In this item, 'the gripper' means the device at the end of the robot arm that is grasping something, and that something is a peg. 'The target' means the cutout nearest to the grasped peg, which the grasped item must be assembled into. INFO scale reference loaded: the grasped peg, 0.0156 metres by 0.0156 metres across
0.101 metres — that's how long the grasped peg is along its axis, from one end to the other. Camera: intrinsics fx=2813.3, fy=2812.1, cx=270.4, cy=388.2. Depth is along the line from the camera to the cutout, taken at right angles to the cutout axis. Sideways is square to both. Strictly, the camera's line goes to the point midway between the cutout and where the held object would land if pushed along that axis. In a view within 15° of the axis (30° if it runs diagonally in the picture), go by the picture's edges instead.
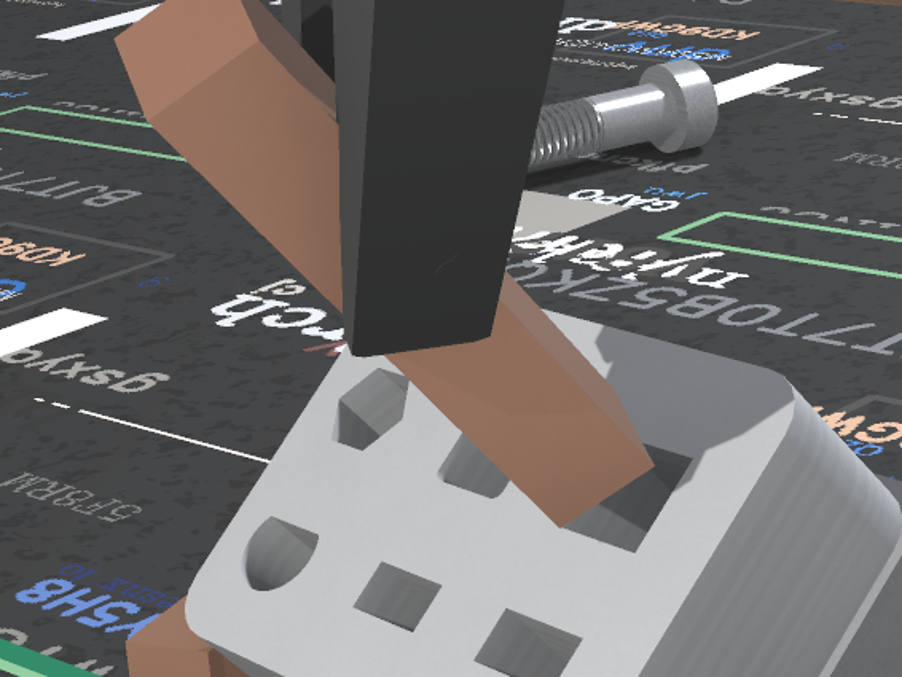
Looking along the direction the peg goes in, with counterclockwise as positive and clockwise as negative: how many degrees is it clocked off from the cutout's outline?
-32.8°
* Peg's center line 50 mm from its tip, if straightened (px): (375, 252)
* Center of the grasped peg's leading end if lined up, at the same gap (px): (585, 454)
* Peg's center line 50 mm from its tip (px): (407, 270)

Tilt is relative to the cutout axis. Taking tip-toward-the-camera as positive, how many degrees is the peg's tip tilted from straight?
-7.9 degrees

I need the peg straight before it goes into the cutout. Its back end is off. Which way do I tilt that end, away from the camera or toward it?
Away from the camera.
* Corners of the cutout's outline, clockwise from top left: (615, 434), (693, 458), (634, 553), (557, 526)
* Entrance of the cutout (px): (624, 492)

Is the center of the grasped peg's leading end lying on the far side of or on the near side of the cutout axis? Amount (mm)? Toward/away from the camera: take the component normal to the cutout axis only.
Near side, 1 mm
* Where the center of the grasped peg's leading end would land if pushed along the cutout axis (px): (626, 496)
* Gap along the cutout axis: 10 mm

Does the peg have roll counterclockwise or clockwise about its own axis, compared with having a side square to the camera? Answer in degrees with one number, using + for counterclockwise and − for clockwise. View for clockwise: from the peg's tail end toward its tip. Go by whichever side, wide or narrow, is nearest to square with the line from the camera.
-13.0
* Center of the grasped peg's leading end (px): (586, 457)
